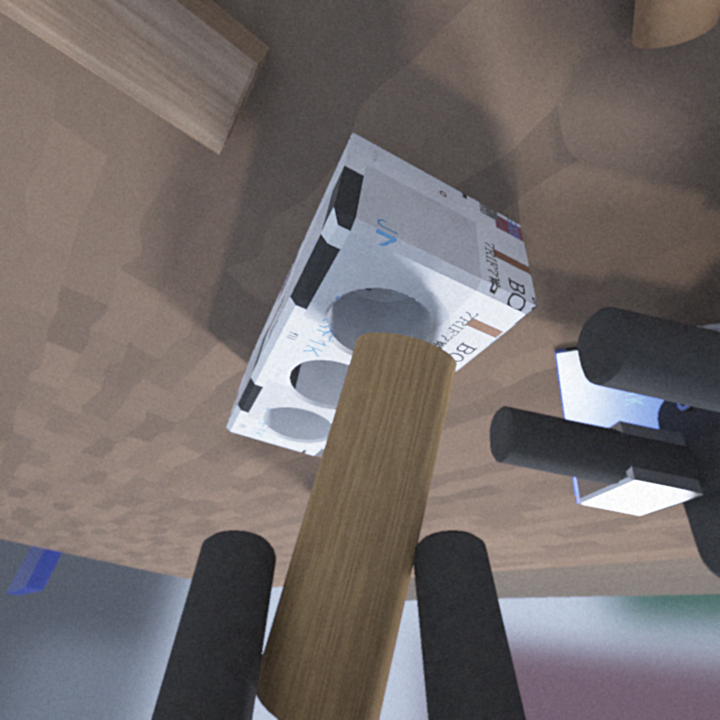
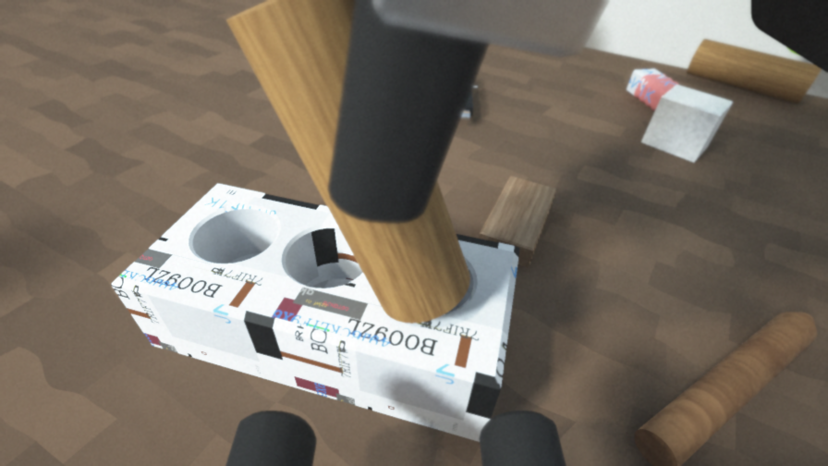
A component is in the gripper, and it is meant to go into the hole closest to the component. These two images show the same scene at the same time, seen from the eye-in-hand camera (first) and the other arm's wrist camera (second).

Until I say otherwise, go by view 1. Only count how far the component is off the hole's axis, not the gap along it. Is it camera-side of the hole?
No.
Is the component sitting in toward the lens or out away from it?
out
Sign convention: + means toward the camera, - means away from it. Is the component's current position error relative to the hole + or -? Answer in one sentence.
The error is -.
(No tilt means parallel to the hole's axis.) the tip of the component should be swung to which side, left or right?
left
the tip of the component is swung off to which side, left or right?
right
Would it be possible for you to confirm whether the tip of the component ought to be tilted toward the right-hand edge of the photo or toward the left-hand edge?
It ought to be tilted toward the left-hand edge.
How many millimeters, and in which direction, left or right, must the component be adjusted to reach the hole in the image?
6.6 mm, left
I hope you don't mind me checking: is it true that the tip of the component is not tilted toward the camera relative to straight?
No
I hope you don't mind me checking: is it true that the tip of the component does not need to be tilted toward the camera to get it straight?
Yes
